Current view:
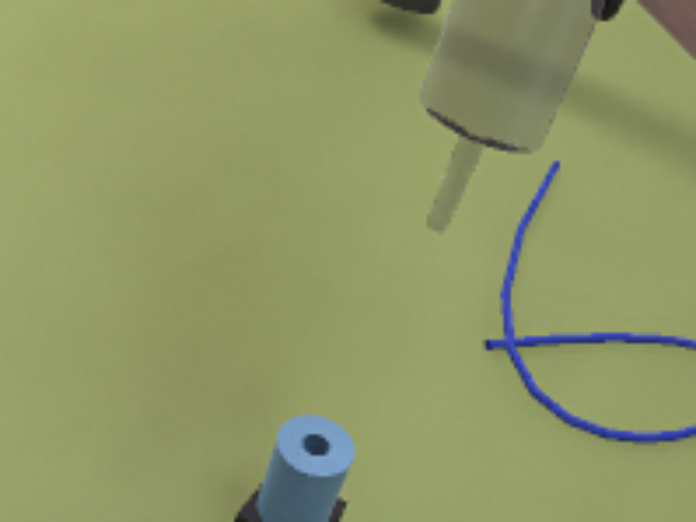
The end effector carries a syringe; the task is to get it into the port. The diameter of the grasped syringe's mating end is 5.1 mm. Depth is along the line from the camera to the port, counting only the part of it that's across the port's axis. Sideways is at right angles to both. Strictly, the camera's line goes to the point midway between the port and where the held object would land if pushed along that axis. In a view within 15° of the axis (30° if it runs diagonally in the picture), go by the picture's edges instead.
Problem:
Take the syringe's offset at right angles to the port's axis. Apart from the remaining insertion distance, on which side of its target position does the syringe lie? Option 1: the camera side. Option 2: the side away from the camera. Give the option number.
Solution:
2
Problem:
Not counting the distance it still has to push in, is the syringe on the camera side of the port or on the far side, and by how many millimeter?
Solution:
On the far side, 7.6 mm.
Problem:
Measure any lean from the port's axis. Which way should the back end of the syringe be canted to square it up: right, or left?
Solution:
It should be canted left.
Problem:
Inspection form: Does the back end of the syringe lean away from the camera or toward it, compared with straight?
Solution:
The back end leans 2.7° away from the camera.
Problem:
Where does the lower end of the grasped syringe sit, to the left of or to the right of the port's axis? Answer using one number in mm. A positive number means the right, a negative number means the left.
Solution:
8.0
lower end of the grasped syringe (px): [436, 225]
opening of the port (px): [316, 444]
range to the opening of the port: 21.1 cm
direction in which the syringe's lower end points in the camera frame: [-0.22, 0.76, 0.61]
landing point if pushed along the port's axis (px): [357, 434]
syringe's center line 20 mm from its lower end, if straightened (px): [467, 136]
